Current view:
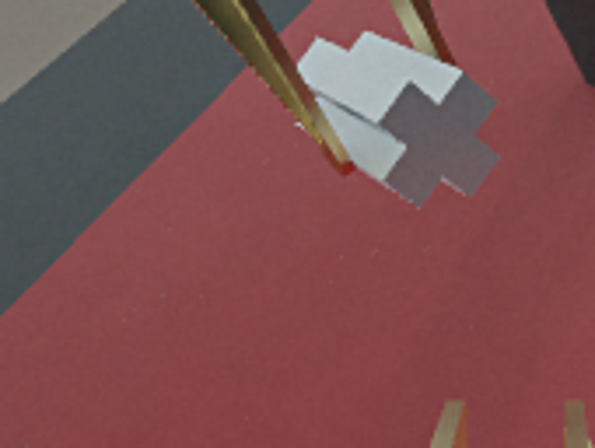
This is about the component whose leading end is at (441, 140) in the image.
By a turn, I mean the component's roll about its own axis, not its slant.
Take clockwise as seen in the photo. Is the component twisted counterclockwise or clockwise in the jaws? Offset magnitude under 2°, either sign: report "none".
Counterclockwise

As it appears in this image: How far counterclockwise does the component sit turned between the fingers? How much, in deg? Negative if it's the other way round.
20

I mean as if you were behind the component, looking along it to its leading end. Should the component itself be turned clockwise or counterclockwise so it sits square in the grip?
Counterclockwise

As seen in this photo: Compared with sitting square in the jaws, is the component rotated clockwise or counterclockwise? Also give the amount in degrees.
Counterclockwise, 20°
